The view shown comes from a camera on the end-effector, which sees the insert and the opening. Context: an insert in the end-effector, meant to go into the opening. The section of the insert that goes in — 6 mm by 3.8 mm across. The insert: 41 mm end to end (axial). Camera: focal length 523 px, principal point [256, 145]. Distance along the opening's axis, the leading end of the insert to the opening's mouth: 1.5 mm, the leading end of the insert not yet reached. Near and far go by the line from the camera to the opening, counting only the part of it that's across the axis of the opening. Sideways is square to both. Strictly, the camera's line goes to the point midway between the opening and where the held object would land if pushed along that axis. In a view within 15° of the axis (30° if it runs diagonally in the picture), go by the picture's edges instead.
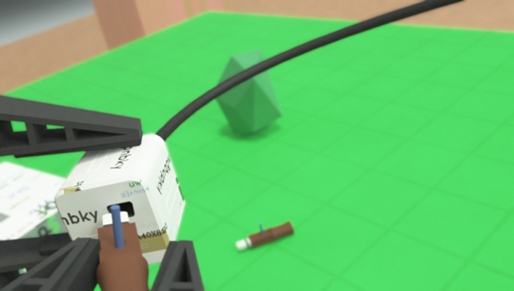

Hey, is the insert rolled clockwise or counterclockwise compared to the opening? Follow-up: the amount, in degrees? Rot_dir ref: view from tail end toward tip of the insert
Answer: clockwise, 14 degrees

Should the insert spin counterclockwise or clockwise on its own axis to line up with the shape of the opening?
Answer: counterclockwise

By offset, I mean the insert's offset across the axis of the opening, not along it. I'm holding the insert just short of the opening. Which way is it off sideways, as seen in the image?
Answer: Left.

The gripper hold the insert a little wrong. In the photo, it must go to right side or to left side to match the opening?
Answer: Right side

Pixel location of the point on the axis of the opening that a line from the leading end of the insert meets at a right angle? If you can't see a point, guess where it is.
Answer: [120, 214]

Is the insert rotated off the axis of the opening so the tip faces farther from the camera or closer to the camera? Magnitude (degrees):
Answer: farther, 14 degrees

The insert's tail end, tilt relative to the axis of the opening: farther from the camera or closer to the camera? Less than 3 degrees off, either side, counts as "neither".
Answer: closer

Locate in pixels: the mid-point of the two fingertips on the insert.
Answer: [136, 256]

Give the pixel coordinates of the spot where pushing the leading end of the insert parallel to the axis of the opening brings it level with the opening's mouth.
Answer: [116, 215]

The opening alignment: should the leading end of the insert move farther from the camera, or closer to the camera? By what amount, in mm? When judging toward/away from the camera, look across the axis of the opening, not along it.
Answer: closer, 1.7 mm

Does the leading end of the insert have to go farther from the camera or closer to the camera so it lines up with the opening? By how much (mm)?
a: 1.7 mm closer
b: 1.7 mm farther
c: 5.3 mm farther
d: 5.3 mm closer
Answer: a

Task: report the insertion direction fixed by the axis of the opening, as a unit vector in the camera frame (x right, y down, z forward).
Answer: [0.01, -0.43, 0.90]

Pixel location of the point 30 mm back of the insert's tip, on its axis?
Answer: [125, 286]

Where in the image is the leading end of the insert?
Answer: [115, 218]

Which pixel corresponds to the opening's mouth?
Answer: [121, 210]
